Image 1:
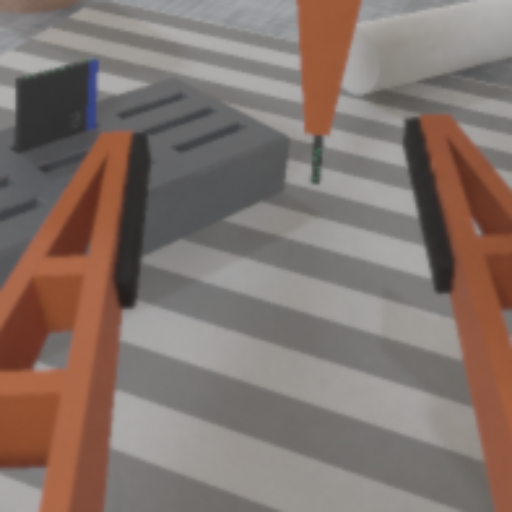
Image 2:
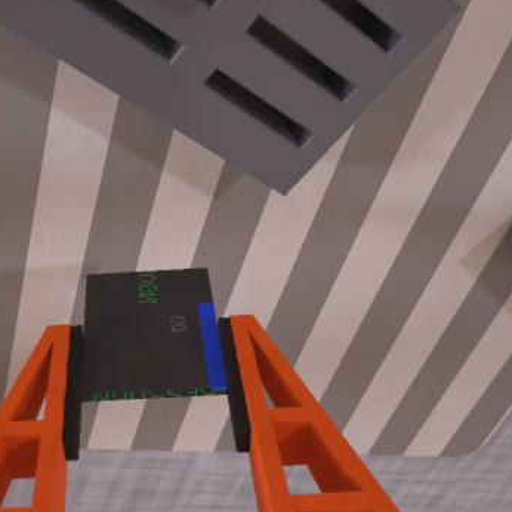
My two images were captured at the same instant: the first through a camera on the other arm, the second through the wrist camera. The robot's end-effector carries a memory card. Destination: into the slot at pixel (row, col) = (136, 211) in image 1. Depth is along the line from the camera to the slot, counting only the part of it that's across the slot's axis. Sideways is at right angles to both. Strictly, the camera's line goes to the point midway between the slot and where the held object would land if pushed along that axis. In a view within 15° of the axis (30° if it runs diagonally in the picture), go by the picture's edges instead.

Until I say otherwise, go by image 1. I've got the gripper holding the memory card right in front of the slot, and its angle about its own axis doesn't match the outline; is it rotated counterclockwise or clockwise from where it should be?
It's rotated 39° counterclockwise from where it should be.
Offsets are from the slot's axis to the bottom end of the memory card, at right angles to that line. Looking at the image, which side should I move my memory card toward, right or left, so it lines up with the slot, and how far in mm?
Left, 27.2 mm
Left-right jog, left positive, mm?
27.2 mm
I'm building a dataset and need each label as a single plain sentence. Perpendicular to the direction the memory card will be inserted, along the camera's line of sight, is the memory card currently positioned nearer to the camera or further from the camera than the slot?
It is positioned nearer to the camera.
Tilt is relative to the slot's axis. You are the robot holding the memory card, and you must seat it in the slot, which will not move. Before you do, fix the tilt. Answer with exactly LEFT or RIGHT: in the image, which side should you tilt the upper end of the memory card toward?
RIGHT
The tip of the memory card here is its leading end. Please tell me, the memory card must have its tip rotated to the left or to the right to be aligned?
To the left.
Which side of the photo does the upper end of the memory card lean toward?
The left.
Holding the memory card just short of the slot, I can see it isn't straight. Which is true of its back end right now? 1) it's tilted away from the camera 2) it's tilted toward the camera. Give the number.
2
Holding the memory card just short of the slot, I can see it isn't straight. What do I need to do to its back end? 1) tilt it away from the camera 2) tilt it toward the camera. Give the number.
1
